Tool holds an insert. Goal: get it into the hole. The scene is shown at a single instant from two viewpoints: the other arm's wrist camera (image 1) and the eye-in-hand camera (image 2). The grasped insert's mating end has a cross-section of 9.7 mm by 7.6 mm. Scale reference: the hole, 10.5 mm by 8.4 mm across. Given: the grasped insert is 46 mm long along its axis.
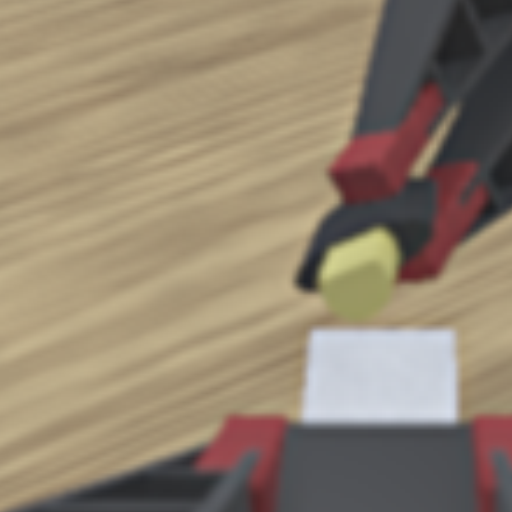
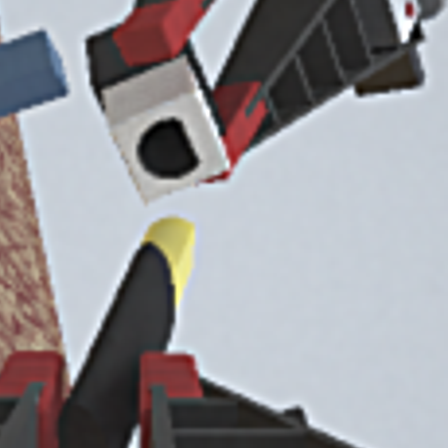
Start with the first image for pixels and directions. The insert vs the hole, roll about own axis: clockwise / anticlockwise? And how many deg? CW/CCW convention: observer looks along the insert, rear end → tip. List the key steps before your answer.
Across its tip, its midline runs from (324, 300) to (387, 274)
Matched to the hole, that would run from (321, 286) to (390, 287)
So it's rolled about 24° clockwise
Answer: clockwise, 24°
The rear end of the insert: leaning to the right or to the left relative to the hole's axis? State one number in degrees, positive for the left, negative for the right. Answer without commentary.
-3
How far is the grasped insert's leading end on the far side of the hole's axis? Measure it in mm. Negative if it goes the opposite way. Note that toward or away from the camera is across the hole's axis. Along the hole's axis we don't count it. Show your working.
The first image: tip at (355, 287), hole at (384, 379)
The second image: tip at (176, 241), hole at (170, 149)
Let g be the gap along the axis, d the offset away from the first image's camera, and s the offset to the right in the first image
s ≈ -4.0 mm
In the first image it looks 12.0 mm out along the axis: 0.69 g - 0.73 d - 0.01 s = 12.0
In the second image it looks -2.7 mm across the axis (right is positive): -0.98 d - 0.21 s = -2.7
Solving: g = 21.2 mm, d = 3.6 mm
Answer: 3.6
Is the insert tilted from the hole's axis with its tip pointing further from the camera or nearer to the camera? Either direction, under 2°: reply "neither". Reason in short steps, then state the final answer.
Tip at (355, 287)
30 mm back along its center line: (370, 231)
If it were straight, that would be at (363, 160)
The difference has a component of 61.3 px further from the camera
At about 5.41 px/mm, that's 61.3 / 5.41 = 11.3 mm
Its rear end leans asin(11.3 / 30) = 22° that way, so its tip points nearer to the camera
Answer: nearer
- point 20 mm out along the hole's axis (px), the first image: (387, 273)
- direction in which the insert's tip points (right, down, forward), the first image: [-0.03, 0.28, -0.96]
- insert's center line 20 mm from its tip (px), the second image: (140, 326)
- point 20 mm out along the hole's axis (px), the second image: (185, 206)
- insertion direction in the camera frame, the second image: [-0.10, -0.52, 0.85]
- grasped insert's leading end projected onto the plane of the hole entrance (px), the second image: (161, 177)
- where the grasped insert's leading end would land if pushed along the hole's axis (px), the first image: (348, 400)
